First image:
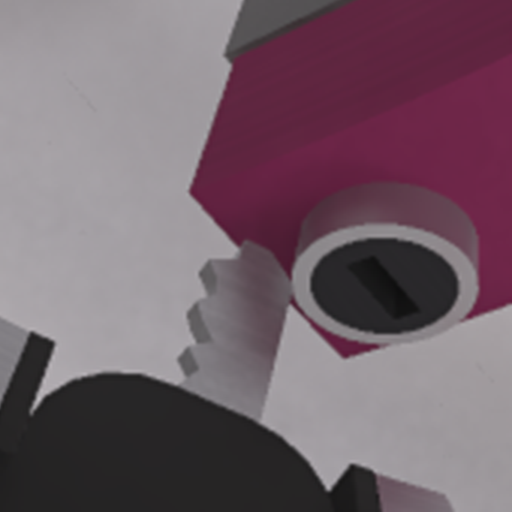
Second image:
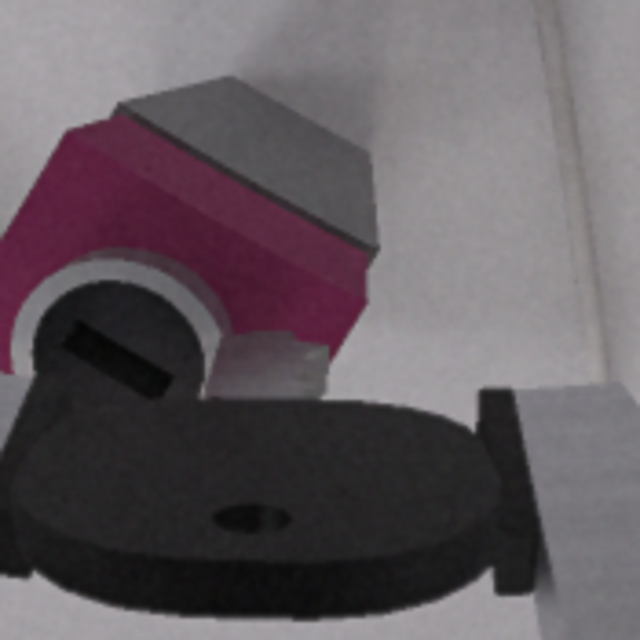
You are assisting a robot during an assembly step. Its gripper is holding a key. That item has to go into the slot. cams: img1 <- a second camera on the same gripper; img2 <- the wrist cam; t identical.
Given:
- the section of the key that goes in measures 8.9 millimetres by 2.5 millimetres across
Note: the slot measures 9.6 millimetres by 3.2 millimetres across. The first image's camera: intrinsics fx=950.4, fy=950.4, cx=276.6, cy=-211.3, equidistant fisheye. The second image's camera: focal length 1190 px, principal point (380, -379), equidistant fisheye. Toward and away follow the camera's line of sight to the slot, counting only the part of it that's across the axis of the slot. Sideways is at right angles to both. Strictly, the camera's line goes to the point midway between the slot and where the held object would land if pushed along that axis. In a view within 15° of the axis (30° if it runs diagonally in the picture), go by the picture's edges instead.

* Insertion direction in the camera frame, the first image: [0.15, -0.31, 0.94]
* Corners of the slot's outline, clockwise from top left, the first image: (345, 264), (373, 254), (421, 310), (394, 319)
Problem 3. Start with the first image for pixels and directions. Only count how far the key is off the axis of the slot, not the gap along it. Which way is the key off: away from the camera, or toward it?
toward
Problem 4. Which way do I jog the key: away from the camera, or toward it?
away
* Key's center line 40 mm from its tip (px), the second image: (253, 539)
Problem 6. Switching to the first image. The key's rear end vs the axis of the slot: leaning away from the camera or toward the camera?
Toward
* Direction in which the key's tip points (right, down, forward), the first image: [0.17, -0.28, 0.95]
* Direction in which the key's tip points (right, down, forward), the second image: [-0.05, 0.33, 0.94]
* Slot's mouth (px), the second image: (117, 361)
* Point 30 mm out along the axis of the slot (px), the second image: (22, 478)
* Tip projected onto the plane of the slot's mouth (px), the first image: (253, 250)
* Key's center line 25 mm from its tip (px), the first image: (191, 455)
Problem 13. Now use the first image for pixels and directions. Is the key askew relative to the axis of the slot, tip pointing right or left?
Right
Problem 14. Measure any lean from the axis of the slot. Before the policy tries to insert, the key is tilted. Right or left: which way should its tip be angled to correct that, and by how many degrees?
Left, 2 degrees
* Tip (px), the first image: (252, 252)
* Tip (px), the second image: (276, 344)
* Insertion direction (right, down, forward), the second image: [-0.02, 0.35, 0.94]
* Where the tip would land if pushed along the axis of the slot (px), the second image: (277, 343)
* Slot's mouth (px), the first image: (384, 288)
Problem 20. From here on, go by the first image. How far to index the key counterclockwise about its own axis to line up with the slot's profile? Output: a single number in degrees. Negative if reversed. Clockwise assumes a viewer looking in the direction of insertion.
-30
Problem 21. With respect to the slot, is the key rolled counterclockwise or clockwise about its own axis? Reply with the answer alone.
Counterclockwise
